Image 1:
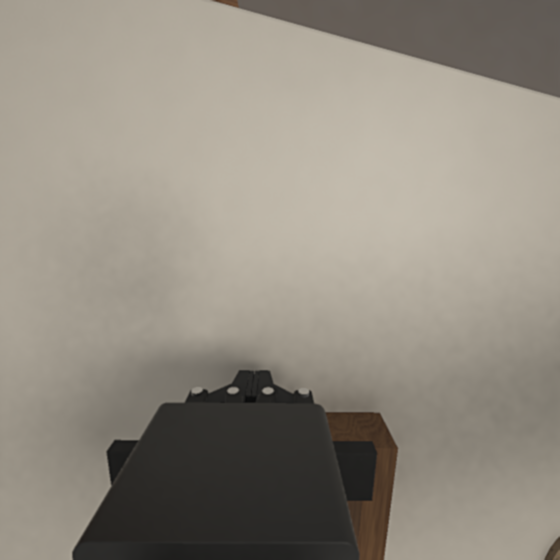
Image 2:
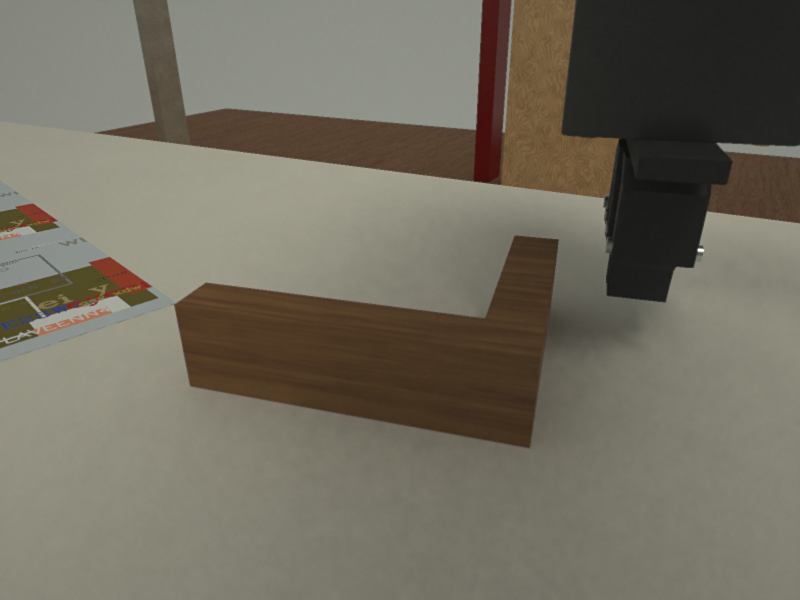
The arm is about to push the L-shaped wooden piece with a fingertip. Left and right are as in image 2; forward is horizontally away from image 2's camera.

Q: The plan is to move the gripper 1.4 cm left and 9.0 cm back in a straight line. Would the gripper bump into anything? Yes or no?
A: No
